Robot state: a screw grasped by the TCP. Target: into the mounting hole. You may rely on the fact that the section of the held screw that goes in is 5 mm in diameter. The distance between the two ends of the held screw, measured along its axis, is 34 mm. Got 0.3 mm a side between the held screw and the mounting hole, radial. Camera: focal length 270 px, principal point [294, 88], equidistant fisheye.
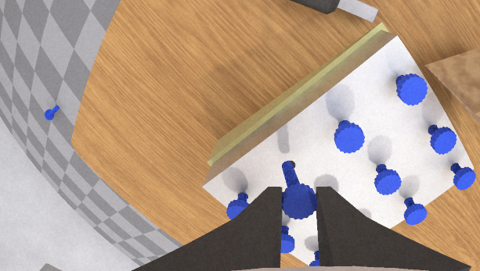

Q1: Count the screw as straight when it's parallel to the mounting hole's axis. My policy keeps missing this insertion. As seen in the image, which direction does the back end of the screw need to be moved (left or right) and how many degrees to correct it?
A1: Left, 8 degrees

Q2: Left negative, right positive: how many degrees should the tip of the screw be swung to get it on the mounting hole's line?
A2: 8°

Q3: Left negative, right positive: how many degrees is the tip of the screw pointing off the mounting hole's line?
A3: -8°

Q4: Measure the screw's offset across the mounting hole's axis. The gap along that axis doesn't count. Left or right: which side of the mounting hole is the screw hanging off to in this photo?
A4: left

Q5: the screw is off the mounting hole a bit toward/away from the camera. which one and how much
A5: toward, 3.2 mm

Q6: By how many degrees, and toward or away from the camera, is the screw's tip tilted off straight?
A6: 12 degrees, away from the camera.

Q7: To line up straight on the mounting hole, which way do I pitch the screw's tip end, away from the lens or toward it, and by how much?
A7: Toward the lens, 12°

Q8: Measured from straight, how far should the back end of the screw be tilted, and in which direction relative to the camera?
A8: 12°, away from the camera
